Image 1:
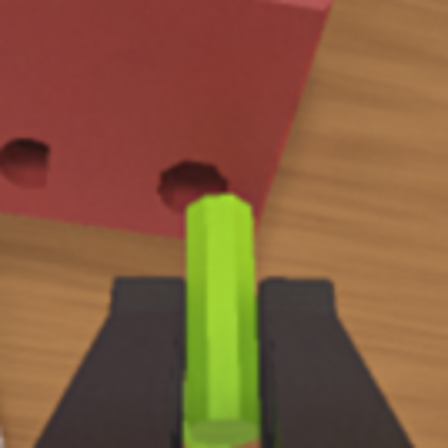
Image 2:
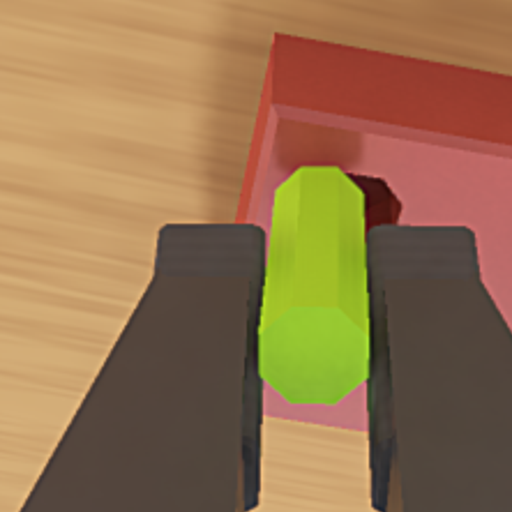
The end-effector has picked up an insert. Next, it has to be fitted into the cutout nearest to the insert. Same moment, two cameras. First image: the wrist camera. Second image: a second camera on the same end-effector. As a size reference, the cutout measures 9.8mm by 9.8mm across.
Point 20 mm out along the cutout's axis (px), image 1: (189, 294)
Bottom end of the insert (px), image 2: (318, 208)
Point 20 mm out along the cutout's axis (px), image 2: (359, 329)
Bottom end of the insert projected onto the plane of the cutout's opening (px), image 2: (318, 194)
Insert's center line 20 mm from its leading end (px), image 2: (315, 288)
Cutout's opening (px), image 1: (192, 189)
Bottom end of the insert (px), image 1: (218, 215)
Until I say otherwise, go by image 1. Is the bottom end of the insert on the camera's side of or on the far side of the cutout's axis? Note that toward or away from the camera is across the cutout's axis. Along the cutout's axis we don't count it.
Far side
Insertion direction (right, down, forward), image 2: [0.03, -0.62, 0.78]
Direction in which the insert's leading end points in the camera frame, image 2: [0.06, -0.46, 0.89]
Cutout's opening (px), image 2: (353, 214)
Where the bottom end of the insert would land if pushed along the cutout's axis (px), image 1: (218, 202)
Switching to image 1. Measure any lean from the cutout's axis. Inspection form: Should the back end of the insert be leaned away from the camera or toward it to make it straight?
The back end should be leaned 11.4° toward the camera.
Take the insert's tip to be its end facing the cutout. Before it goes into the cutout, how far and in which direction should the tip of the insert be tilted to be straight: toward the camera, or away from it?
11.4° away from the camera
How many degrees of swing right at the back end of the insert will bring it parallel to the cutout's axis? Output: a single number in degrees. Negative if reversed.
-1.4
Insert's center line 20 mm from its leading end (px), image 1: (221, 340)
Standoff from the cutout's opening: 2.6 mm
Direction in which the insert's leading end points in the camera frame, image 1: [0.00, -0.89, 0.45]
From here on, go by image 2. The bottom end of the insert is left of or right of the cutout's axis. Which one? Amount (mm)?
3.7 mm left
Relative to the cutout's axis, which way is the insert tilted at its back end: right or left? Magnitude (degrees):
0.7° left
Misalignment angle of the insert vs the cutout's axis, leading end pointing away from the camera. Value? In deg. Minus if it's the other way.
11.5
